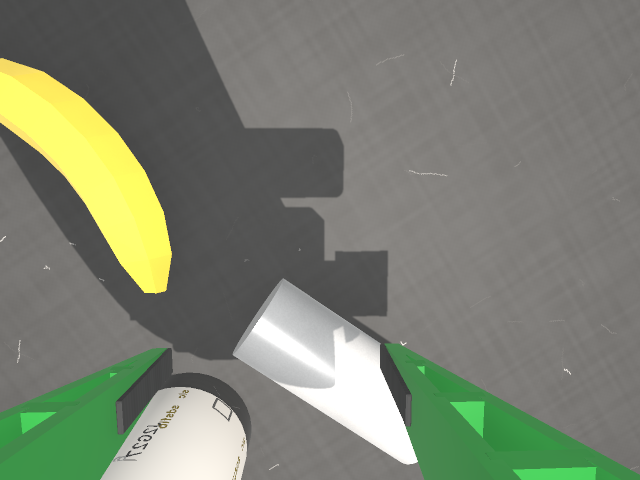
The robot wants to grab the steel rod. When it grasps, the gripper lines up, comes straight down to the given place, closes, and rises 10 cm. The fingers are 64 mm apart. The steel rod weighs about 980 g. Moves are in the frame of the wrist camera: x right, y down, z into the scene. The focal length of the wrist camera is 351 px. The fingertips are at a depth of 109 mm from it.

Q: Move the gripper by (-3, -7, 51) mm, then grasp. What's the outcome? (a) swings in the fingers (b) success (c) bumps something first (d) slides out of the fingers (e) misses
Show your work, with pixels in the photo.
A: Open fingertips: (214, 305) and (355, 303)
Their height above the table: 25 mm
Way in: clear.
The fingers overlap it by 15 mm from their tips.
They meet a corner or a slope.
That's too steep for friction to hold.
Answer: d

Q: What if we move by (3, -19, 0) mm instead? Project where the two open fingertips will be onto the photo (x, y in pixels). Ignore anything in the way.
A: (182, 296) and (389, 293)

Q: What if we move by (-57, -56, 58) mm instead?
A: (104, 200) and (240, 199)

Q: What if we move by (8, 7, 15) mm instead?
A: (214, 365) and (395, 361)

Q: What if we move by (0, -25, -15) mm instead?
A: (149, 285) and (389, 282)

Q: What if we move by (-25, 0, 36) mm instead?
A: (148, 330) and (305, 327)

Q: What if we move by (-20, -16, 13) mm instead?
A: (130, 299) and (316, 296)
